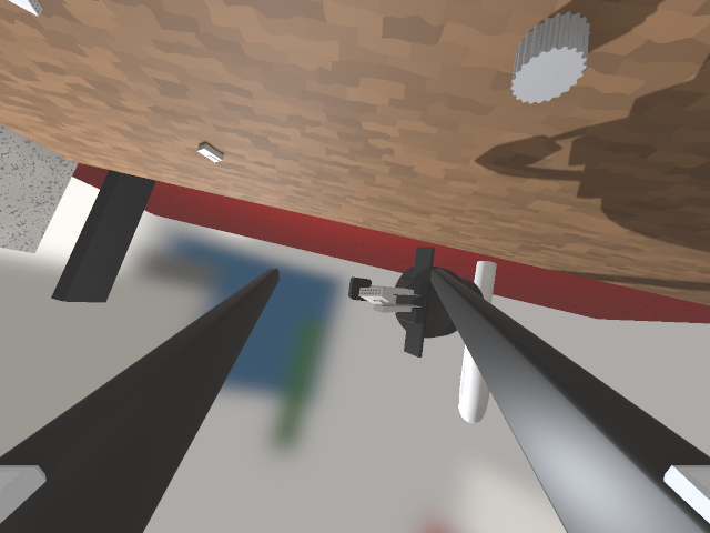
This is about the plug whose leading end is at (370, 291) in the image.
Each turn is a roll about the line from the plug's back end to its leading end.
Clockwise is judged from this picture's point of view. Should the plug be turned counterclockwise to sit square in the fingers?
No
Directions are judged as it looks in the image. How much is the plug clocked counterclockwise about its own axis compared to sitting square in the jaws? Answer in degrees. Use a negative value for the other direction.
9
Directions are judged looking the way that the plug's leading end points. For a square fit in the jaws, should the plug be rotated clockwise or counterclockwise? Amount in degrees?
9 deg counterclockwise
